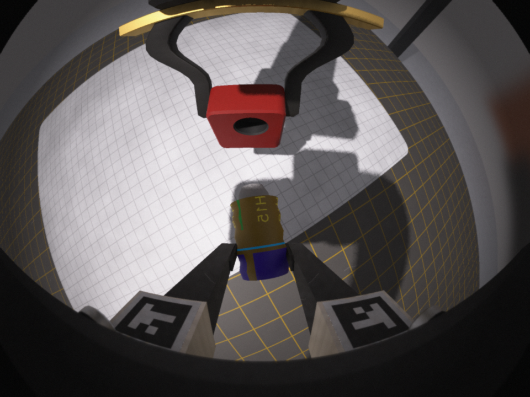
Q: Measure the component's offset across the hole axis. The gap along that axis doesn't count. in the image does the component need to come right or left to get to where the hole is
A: left

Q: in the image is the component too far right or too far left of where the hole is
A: too far right

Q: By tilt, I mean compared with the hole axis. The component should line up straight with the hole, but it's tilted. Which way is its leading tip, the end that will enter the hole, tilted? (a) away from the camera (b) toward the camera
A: a

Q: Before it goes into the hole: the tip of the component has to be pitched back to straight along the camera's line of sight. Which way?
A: Toward the lens

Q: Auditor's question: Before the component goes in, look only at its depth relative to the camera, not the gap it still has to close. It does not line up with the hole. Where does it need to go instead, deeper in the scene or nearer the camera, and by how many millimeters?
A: Nearer the camera, 9.6 mm

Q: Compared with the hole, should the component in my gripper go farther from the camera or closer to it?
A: It should go closer to the camera.

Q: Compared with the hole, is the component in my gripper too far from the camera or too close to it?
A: It's too far from the camera.

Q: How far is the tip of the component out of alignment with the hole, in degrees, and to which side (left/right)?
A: 9 degrees, left

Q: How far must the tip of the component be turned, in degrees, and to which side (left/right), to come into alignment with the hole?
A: 9 degrees, right
